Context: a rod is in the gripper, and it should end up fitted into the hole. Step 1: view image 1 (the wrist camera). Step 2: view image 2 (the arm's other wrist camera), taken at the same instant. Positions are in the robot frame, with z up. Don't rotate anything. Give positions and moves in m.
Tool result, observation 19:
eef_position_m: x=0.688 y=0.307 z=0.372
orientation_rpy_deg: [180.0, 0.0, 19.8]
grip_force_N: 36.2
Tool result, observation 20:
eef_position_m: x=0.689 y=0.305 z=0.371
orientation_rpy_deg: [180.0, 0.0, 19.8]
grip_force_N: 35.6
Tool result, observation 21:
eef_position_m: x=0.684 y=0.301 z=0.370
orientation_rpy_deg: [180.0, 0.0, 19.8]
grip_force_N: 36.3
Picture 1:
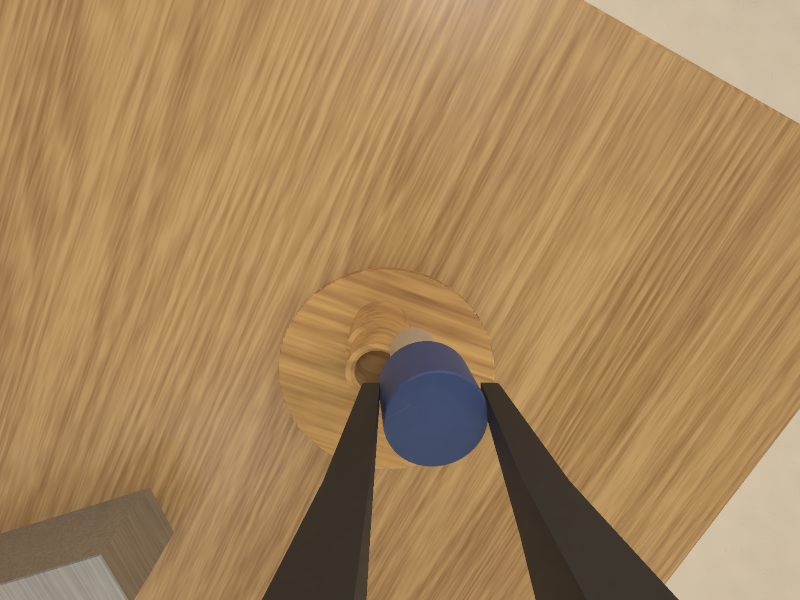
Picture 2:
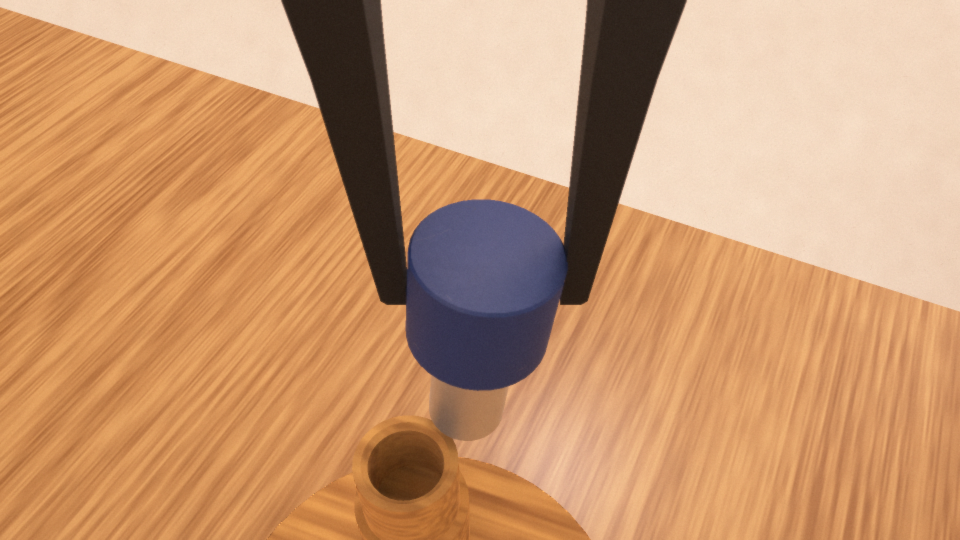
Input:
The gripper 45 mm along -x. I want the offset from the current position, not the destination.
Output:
x=-0.045 y=0.000 z=0.000
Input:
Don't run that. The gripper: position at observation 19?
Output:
x=0.688 y=0.307 z=0.372
